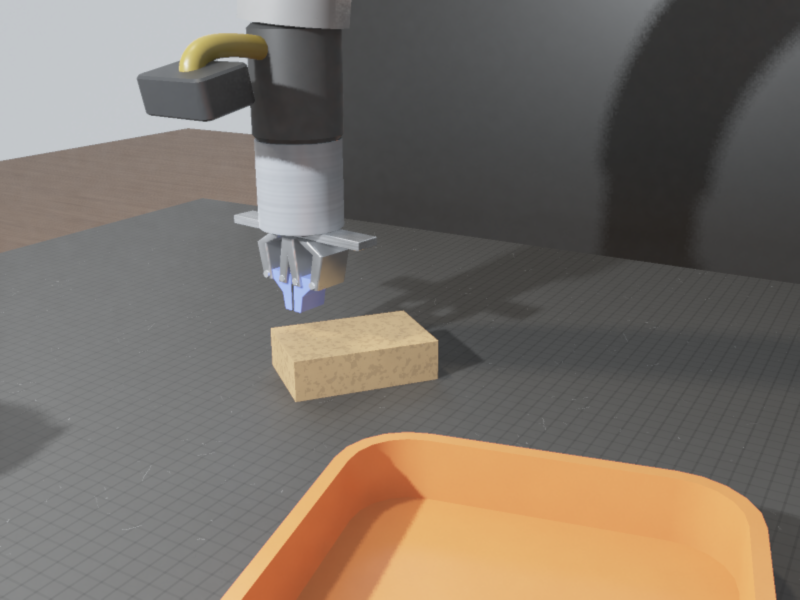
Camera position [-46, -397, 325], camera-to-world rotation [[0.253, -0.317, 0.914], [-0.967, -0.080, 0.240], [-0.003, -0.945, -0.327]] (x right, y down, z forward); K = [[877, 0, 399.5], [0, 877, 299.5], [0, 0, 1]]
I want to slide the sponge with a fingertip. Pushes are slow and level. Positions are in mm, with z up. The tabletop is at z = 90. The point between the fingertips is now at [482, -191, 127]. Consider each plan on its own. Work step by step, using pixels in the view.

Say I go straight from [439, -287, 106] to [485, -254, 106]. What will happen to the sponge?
Center of mass: [353, 353]
Path: [427, 373] to [395, 341]
Looking along the push, its line passes 31 mm right of the center of mass.
Pushing on the right turns it counterclockwise.
Answer: It slides, and turns counterclockwise by about 40° (seen from above).

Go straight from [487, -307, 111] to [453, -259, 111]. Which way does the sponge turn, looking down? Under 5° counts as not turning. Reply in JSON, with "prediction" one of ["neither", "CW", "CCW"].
Center of mass: [353, 353]
Path: [473, 339] to [389, 352]
Looking along the push, its line passes 25 mm left of the center of mass.
Pushing on the left turns it clockwise.
Answer: {"prediction": "CW"}
